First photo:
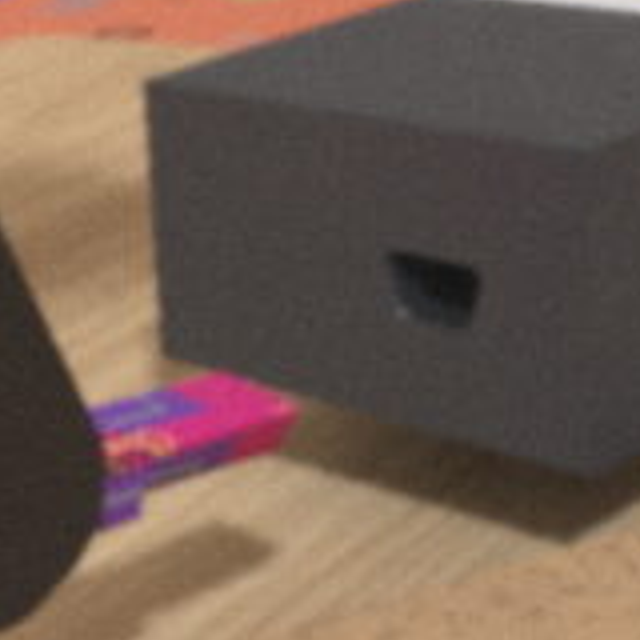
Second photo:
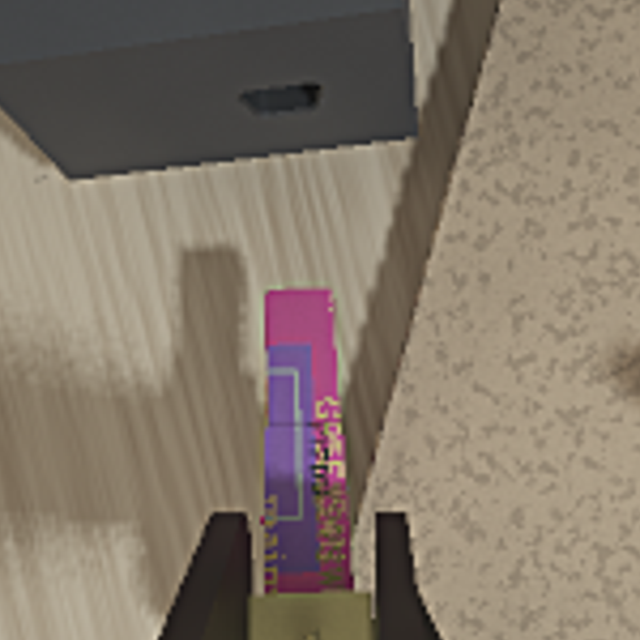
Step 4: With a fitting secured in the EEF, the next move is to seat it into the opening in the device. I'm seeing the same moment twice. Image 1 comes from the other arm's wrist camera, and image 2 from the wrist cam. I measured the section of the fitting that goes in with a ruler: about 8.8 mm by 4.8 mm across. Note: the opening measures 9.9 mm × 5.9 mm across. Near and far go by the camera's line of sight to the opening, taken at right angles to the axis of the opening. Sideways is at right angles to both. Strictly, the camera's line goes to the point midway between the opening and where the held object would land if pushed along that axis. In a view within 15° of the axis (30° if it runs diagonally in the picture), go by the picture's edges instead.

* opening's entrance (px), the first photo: [432, 292]
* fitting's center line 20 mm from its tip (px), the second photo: [305, 446]
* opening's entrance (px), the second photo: [283, 101]
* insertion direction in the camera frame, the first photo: [0.73, -0.23, 0.65]
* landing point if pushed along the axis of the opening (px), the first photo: [432, 332]
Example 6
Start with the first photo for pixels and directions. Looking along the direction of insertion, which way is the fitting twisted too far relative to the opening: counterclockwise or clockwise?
clockwise
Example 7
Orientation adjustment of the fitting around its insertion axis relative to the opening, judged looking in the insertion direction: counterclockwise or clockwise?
counterclockwise
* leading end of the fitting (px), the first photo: [259, 413]
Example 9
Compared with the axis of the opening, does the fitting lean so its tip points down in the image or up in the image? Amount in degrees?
6.0 deg down
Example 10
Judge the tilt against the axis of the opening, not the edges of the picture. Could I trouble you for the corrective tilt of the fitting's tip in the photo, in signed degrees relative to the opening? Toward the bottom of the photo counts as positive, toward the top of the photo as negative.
-6.0°
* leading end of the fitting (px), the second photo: [299, 295]
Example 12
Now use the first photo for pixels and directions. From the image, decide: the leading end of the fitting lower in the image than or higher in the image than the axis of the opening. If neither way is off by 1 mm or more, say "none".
lower
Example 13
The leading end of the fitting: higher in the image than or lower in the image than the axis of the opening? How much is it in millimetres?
3.1 mm lower
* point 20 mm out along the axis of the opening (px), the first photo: [284, 359]
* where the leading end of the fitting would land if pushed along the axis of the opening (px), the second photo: [288, 117]
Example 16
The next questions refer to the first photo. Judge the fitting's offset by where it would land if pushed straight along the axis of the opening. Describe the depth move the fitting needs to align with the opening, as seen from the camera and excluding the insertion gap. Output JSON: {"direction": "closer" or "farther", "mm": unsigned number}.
{"direction": "closer", "mm": 2.0}
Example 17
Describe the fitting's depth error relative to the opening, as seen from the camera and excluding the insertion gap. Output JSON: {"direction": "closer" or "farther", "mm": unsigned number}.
{"direction": "farther", "mm": 2.0}
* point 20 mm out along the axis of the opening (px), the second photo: [293, 259]
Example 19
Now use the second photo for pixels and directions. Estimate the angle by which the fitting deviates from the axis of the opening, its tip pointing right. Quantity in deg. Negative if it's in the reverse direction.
1.3
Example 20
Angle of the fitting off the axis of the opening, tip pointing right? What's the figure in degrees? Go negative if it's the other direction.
1.3
